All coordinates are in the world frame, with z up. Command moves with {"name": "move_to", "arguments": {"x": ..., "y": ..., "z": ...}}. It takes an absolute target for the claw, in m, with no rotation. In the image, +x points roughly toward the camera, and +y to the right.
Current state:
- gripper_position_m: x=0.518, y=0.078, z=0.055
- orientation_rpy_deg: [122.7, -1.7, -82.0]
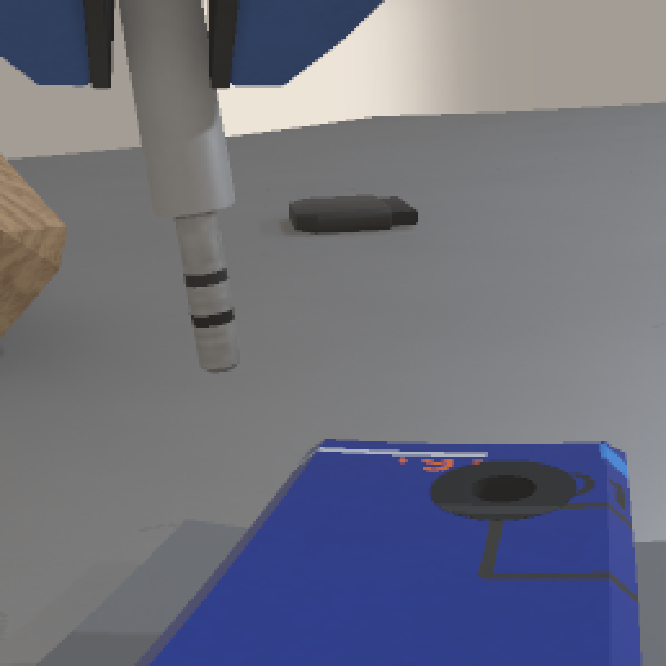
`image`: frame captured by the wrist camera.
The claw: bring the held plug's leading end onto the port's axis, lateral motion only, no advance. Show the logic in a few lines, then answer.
Now at x=0.518, y=0.078, z=0.055
Move by x=0.023, y=0.019, z=0.000
x: 0.518 + 0.023 = 0.541
y: 0.078 + 0.019 = 0.097
z: 0.055 + 0.000 = 0.055
Answer: {"name": "move_to", "arguments": {"x": 0.541, "y": 0.097, "z": 0.055}}
